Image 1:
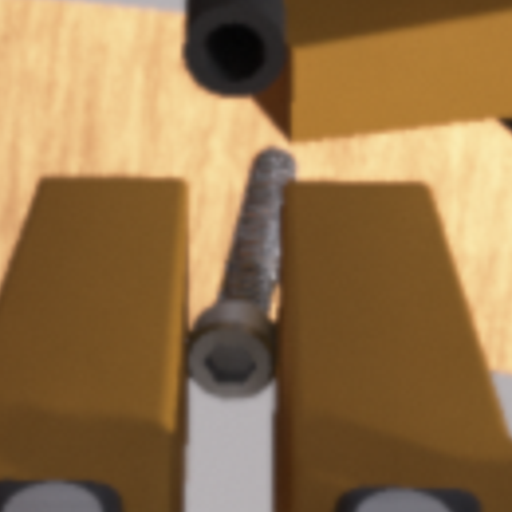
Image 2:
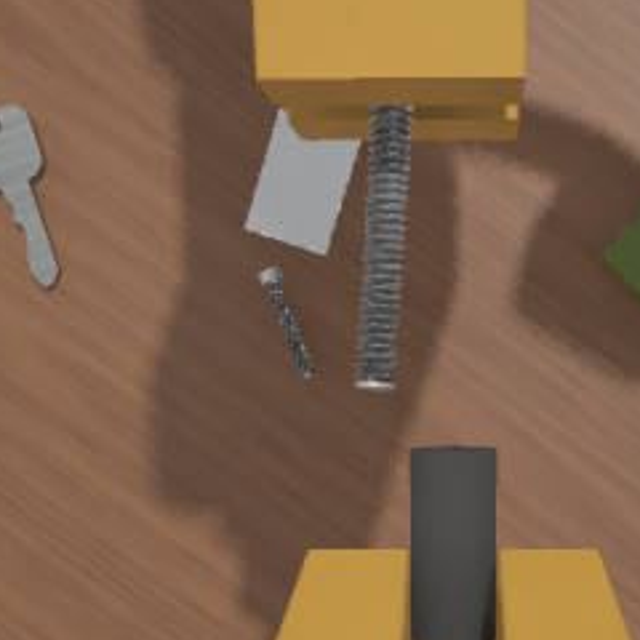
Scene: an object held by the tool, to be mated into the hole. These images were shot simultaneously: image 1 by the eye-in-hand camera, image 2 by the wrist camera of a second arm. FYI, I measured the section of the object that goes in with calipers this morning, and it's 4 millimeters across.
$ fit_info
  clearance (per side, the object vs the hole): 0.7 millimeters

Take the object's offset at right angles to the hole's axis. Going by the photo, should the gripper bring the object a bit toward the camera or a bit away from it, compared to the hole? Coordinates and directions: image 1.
A bit toward the camera, 7.3 mm.
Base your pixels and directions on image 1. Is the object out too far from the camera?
Yes
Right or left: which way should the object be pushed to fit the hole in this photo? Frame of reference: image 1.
It should be pushed to the left.
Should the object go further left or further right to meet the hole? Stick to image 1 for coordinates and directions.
left
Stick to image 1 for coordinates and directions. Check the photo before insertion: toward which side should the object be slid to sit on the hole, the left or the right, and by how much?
The left, 3.3 mm
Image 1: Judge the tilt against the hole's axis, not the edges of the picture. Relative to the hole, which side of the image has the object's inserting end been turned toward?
Right
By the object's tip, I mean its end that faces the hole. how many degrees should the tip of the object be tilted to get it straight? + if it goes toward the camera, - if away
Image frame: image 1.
+4°
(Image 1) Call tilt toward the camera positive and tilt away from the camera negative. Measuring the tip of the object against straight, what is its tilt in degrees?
-4°
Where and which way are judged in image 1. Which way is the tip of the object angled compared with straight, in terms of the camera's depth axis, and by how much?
Away from the camera, 4°
